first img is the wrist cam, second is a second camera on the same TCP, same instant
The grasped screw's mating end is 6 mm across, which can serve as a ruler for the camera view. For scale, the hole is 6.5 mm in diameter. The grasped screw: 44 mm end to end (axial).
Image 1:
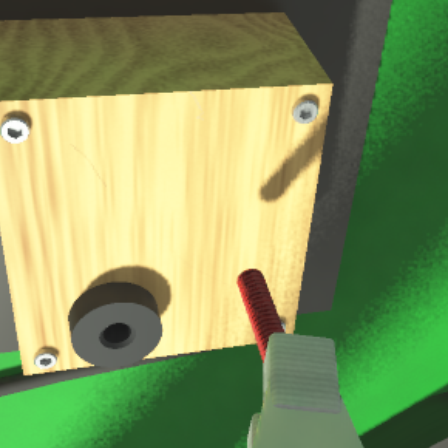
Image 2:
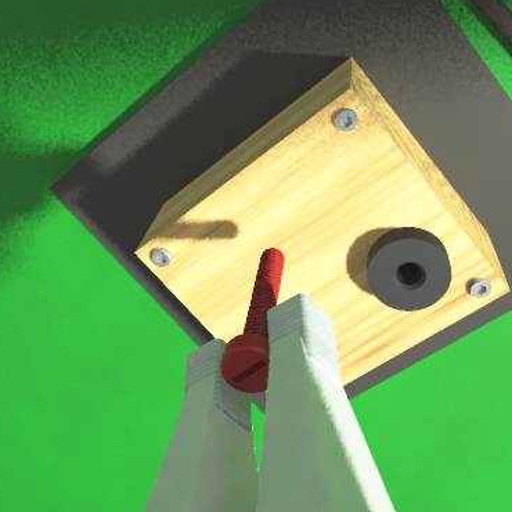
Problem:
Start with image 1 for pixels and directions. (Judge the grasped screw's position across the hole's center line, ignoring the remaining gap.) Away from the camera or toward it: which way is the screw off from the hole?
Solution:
toward
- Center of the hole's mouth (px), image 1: [117, 336]
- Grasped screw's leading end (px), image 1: [249, 278]
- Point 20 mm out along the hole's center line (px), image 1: [130, 402]
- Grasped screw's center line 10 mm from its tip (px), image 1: [261, 309]
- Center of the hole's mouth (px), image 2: [409, 275]
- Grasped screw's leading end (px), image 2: [272, 257]
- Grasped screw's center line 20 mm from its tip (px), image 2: [263, 302]
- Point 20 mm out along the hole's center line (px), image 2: [415, 318]
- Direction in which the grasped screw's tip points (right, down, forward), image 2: [0.15, -0.46, 0.87]
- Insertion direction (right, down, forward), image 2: [0.15, -0.43, 0.89]
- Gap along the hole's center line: 8.6 mm
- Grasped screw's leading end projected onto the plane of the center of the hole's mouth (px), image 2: [276, 242]
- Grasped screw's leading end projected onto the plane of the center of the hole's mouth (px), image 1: [239, 252]
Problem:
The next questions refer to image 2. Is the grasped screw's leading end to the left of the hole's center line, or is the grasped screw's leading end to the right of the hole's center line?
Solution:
Left
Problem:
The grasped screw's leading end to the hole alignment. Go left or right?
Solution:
Right
